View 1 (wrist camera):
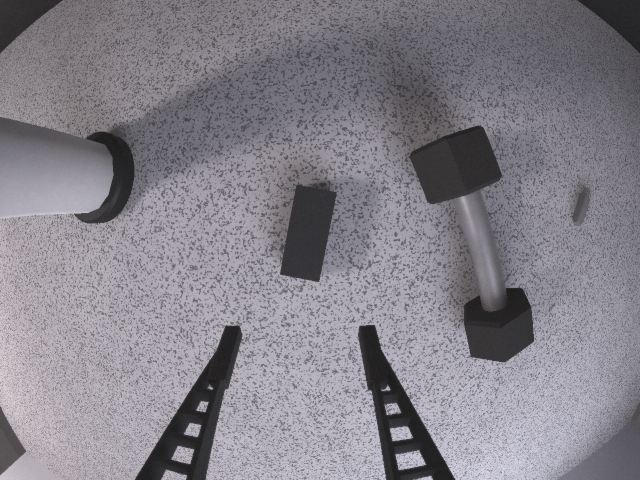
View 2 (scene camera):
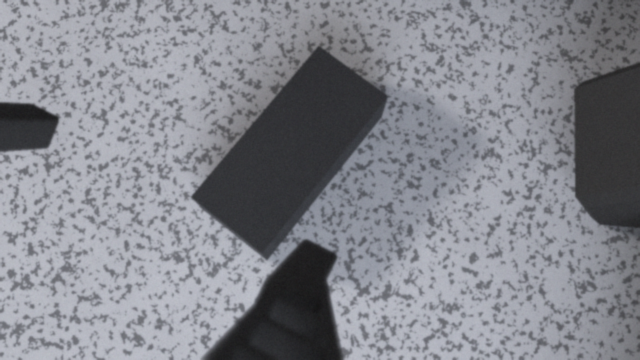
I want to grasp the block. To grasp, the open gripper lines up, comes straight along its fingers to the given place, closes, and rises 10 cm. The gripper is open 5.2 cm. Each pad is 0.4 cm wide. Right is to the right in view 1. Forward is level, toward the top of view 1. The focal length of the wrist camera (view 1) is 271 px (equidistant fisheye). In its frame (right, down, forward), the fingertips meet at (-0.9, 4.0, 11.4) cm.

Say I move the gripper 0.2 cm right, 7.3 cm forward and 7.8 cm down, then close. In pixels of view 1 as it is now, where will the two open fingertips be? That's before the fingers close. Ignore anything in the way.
(271, 185) and (345, 184)

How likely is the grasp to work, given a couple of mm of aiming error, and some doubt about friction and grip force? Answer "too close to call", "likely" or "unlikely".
unlikely
